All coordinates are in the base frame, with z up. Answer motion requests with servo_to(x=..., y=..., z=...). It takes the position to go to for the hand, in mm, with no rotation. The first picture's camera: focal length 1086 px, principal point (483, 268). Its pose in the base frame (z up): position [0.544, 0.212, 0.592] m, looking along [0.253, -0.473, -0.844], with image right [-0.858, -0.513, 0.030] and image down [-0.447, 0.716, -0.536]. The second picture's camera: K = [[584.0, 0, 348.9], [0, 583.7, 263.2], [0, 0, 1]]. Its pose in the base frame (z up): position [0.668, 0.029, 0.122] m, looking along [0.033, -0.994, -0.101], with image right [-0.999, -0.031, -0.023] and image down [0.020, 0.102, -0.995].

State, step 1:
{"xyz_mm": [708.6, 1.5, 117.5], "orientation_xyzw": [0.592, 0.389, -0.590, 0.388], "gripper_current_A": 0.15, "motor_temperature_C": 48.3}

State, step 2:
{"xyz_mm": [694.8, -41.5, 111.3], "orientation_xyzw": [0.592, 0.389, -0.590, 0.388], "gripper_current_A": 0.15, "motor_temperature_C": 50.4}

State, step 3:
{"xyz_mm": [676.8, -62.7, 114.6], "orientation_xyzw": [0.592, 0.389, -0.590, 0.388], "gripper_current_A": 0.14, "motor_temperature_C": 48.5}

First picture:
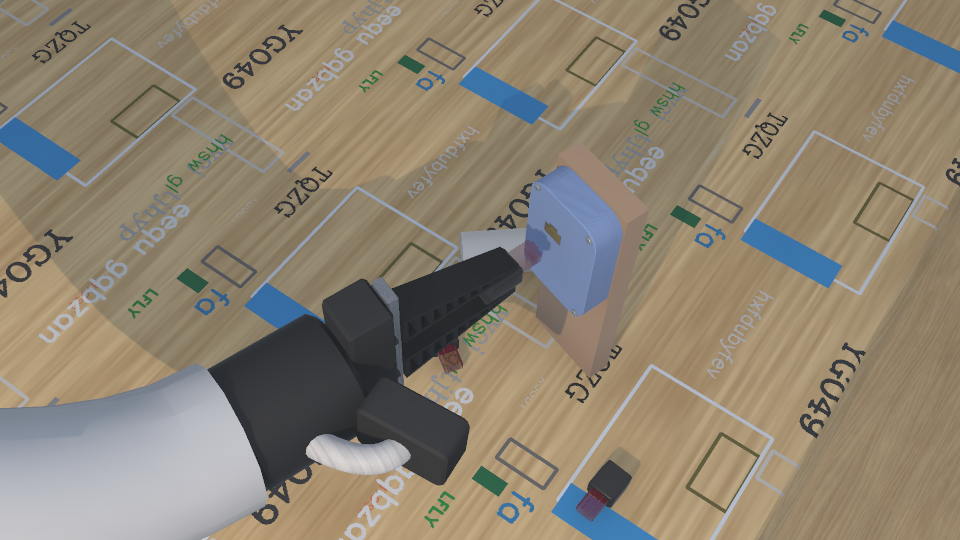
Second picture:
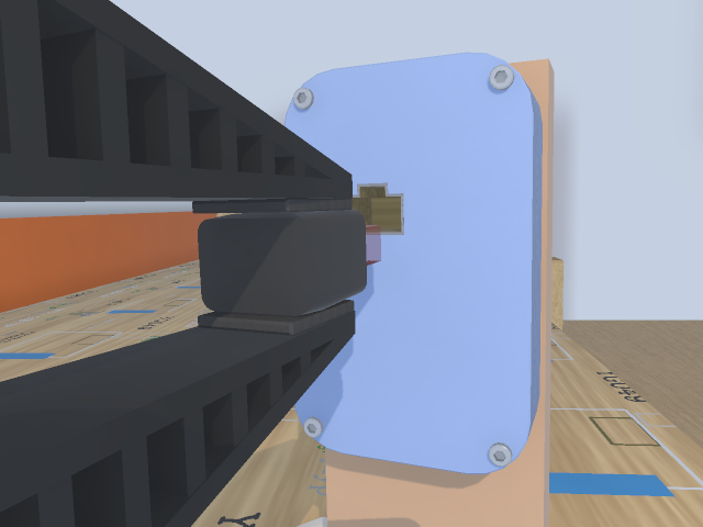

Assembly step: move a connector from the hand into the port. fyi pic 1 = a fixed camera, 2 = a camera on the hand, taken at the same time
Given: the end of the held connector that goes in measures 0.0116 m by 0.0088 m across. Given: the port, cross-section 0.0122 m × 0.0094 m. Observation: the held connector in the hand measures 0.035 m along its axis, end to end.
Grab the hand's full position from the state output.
[676.8, -62.7, 114.6]

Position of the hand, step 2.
[694.8, -41.5, 111.3]

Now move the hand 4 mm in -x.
servo_to(x=672.8, y=-62.7, z=114.6)

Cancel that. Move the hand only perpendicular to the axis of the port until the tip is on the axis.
servo_to(x=677.1, y=-62.8, z=119.5)
